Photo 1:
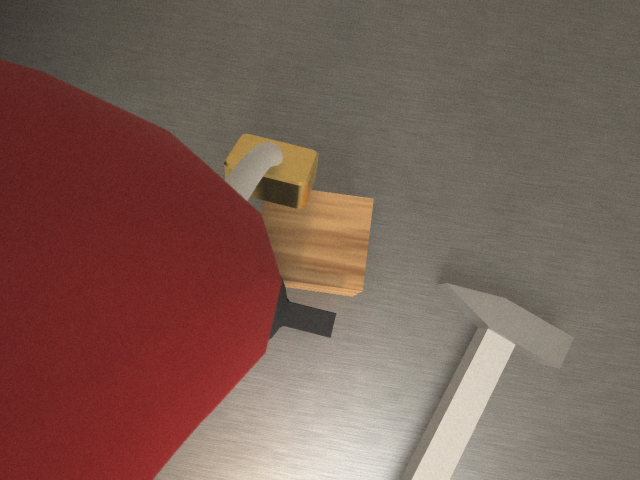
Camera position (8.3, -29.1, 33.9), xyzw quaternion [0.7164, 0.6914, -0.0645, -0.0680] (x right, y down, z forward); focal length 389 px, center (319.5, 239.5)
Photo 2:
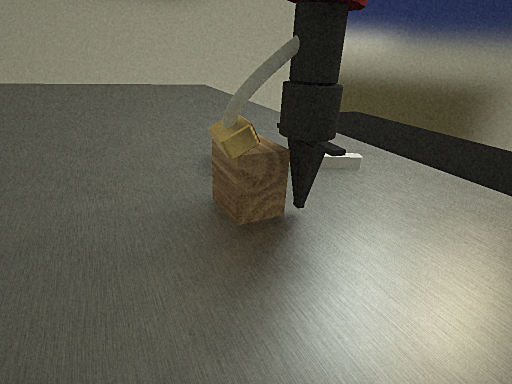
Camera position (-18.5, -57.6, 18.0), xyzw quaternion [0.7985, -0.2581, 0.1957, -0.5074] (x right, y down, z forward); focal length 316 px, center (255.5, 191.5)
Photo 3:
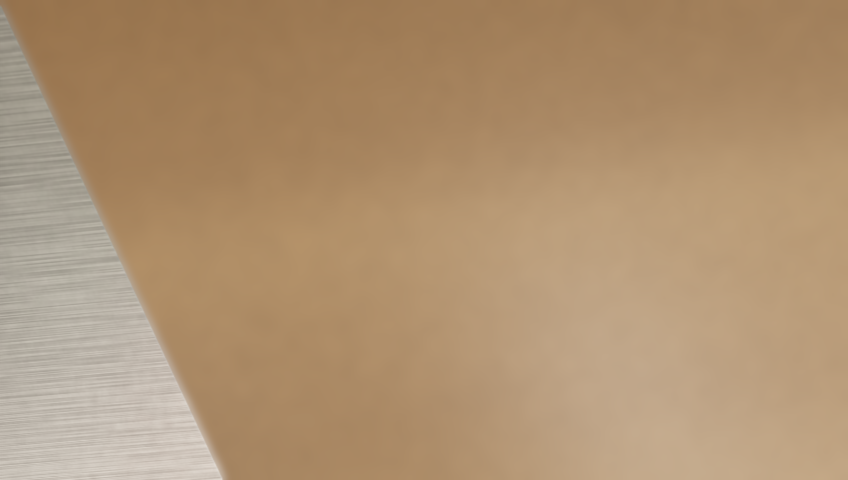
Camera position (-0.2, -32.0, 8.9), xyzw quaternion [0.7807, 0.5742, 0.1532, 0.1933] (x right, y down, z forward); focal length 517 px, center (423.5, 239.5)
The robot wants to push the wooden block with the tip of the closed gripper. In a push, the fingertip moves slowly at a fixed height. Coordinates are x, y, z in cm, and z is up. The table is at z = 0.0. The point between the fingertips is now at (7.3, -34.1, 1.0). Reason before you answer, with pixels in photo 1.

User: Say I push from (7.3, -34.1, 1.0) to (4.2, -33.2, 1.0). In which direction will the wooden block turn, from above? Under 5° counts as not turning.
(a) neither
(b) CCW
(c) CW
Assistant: Center of mass: (314, 246)
Path: (258, 304) to (268, 267)
Looking along the push, its line passes 3.5 cm left of the center of mass.
Pushing on the left turns it clockwise.
Answer: c
